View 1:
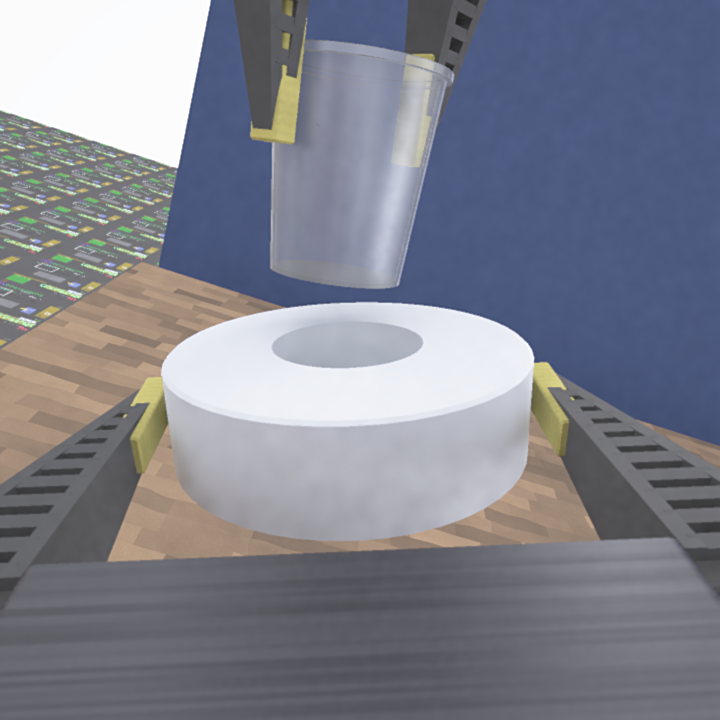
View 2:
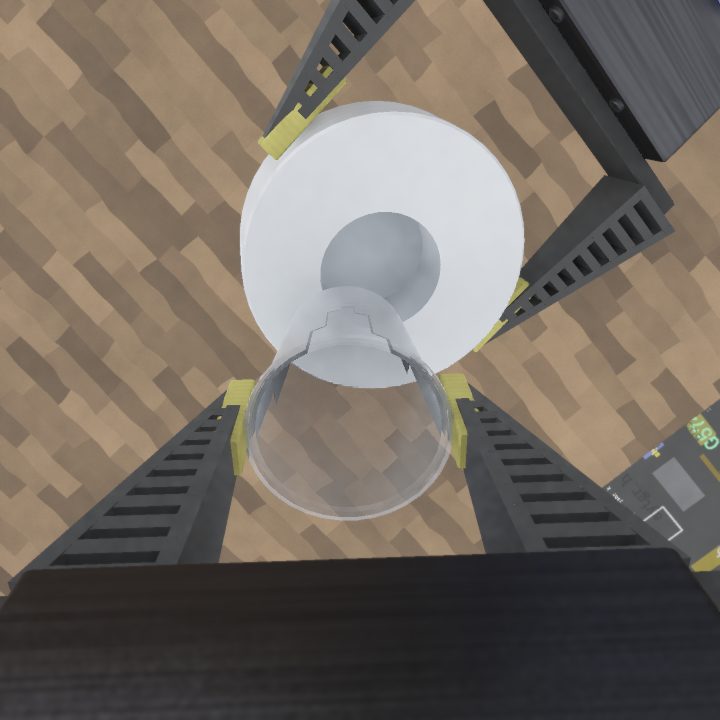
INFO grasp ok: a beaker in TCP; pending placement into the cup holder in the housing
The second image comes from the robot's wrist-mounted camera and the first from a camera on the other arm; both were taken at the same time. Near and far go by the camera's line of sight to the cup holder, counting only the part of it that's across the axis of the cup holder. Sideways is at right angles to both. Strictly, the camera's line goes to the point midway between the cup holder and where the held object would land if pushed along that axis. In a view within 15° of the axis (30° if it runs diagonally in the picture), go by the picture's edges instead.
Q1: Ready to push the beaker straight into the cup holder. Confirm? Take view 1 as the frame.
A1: No. Tilt the beaker's back end 10° left and 3° to the near side, pivoting on its leading end. Move the beaker 2.6 mm right and 21.7 mm to the near side. Then slide it straight in.
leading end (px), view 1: (335, 274)
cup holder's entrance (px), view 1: (347, 342)
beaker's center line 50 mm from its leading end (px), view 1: (358, 86)
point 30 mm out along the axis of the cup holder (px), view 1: (343, 225)
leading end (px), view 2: (346, 342)
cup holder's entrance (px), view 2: (381, 272)
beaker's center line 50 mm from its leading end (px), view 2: (348, 422)
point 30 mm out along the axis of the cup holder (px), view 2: (404, 311)
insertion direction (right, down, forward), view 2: [-0.18, -0.47, 0.86]
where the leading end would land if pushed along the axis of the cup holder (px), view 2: (339, 324)
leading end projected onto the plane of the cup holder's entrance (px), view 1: (336, 320)
